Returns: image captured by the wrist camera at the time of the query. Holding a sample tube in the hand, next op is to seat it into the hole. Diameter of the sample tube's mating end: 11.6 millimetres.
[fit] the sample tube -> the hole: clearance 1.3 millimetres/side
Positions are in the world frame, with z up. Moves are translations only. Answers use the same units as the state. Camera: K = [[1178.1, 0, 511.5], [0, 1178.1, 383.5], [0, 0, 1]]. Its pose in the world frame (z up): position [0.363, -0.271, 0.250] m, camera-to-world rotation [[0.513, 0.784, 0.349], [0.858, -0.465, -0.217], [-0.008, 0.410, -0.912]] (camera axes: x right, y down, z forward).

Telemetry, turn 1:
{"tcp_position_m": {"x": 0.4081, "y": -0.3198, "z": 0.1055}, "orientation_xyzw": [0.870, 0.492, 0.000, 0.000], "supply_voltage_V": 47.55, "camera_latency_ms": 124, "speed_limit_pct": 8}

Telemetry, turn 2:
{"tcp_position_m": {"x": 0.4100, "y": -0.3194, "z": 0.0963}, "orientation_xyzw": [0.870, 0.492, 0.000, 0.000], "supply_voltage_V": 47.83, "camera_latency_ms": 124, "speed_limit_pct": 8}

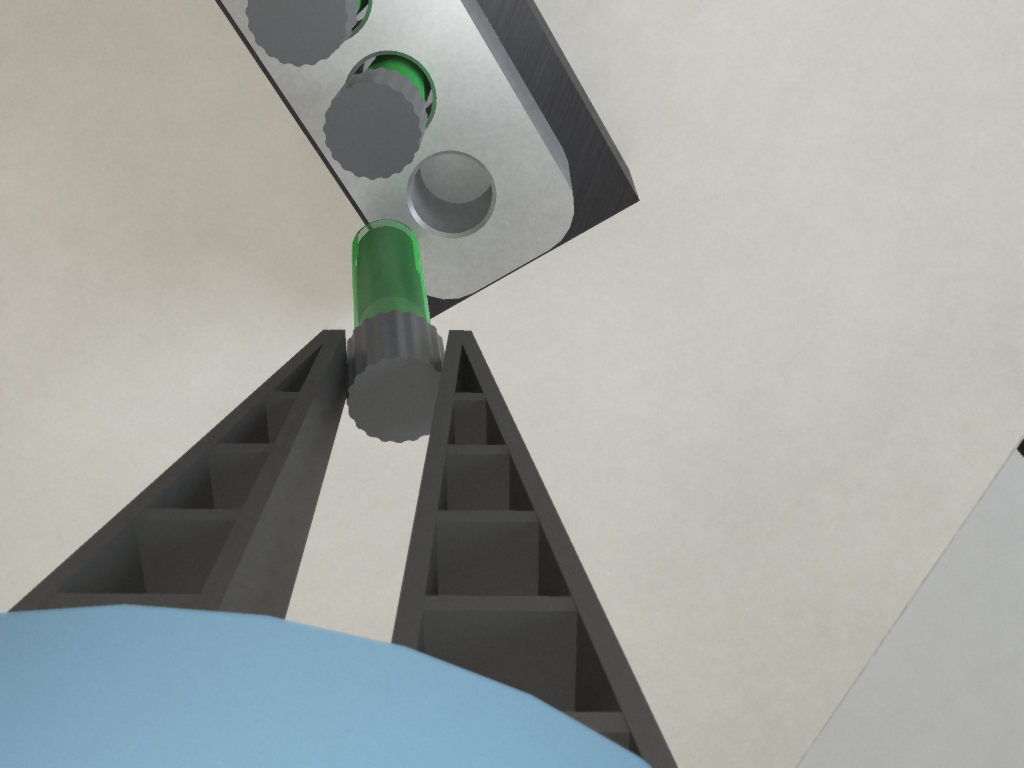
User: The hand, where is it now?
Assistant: {"x": 0.4100, "y": -0.3194, "z": 0.0963}

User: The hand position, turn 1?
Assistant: {"x": 0.4081, "y": -0.3198, "z": 0.1055}
